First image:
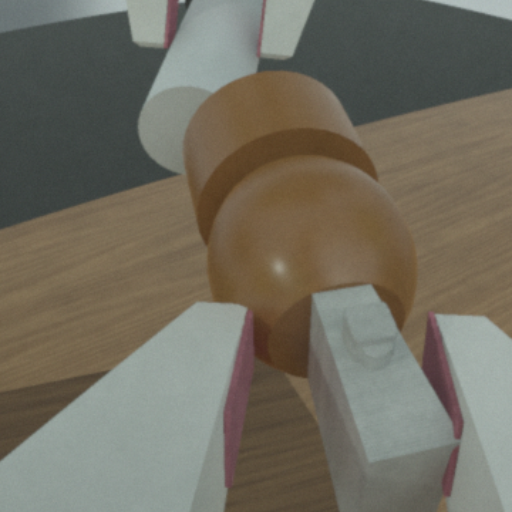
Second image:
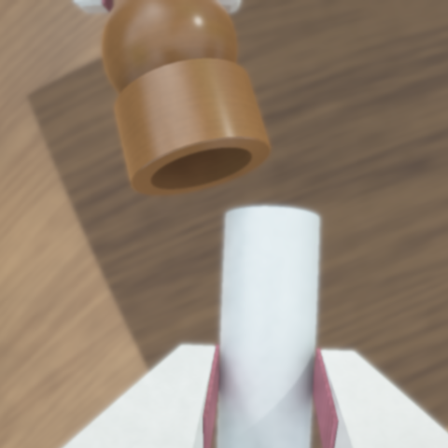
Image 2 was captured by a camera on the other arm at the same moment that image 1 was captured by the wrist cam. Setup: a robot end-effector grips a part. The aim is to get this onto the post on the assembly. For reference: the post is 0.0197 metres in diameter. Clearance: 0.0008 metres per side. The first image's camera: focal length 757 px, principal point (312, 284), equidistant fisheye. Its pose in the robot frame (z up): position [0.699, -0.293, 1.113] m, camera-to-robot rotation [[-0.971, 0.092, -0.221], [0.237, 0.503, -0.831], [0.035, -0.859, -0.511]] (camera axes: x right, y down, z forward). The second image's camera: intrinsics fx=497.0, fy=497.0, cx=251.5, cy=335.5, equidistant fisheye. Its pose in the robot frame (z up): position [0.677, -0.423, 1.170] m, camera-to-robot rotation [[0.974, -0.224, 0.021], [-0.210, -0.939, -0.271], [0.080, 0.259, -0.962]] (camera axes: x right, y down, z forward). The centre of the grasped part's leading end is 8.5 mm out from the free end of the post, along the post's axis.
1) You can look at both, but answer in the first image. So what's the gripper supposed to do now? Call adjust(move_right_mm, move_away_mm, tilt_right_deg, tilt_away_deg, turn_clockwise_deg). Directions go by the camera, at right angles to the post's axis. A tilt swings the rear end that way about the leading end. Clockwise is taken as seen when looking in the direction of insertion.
adjust(-13.9, 6.9, -17, 2, 0)
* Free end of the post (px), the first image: (189, 132)
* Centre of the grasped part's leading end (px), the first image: (265, 143)
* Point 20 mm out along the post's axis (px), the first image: (169, 195)
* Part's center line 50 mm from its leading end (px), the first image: (349, 366)
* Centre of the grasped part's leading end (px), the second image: (201, 169)
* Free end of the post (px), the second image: (272, 216)
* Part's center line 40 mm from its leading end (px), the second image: (161, 17)
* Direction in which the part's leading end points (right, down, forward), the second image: [0.26, 0.97, 0.02]
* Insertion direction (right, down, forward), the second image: [-0.04, 1.00, 0.04]
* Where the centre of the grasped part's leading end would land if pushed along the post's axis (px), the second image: (199, 209)
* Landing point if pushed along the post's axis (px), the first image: (270, 119)
